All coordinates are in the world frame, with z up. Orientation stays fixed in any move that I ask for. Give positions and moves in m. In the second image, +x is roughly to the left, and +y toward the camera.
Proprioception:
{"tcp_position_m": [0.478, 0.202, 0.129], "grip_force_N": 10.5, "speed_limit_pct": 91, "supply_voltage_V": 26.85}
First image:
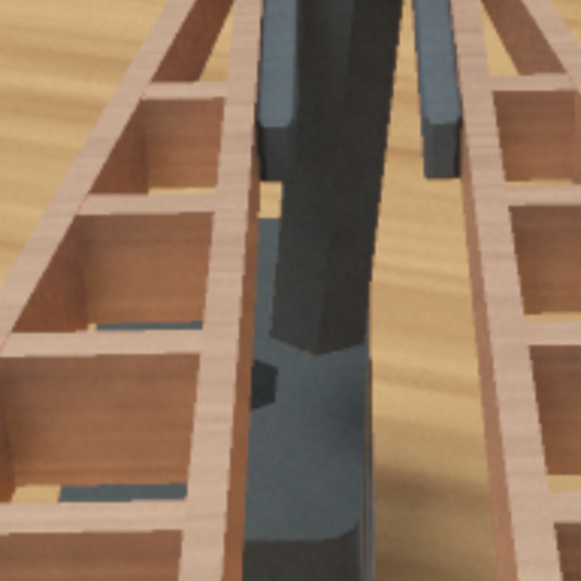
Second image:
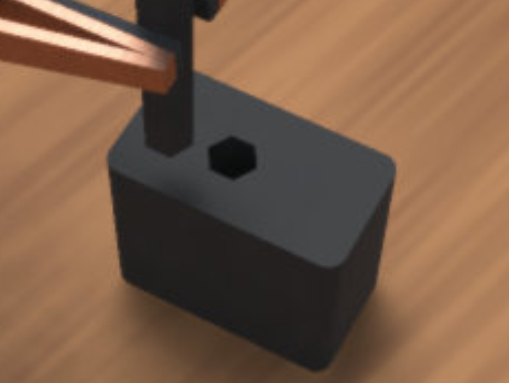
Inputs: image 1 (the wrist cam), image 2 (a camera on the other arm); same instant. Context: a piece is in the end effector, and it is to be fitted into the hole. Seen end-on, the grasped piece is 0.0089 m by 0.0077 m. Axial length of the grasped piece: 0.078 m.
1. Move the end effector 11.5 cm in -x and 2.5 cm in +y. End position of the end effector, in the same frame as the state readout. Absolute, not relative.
[0.363, 0.227, 0.129]
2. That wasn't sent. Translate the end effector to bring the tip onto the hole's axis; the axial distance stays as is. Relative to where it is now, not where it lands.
[-0.010, -0.004, 0.000]
